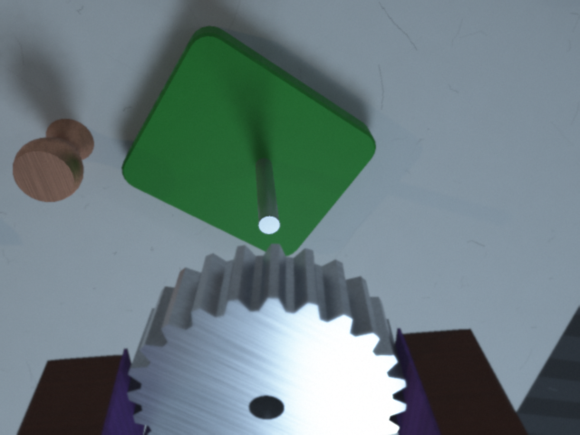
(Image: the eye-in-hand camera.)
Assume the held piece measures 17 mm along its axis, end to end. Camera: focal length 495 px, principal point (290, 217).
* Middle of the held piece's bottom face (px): (269, 345)
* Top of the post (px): (269, 225)
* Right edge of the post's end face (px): (279, 224)
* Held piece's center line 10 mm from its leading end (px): (267, 380)
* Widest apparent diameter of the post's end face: 21 px
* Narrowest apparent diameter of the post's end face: 17 px
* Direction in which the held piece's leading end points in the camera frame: [0.00, -0.50, 0.87]
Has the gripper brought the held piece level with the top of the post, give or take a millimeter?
No
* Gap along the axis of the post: 50.3 mm
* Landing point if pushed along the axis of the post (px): (261, 222)
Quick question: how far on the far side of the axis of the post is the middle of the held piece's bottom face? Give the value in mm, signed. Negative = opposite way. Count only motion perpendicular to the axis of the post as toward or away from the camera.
-1.0
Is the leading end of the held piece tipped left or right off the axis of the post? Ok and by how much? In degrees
4.7° right
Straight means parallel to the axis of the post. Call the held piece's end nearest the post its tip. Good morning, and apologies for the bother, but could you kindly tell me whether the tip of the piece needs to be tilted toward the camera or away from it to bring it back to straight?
Toward
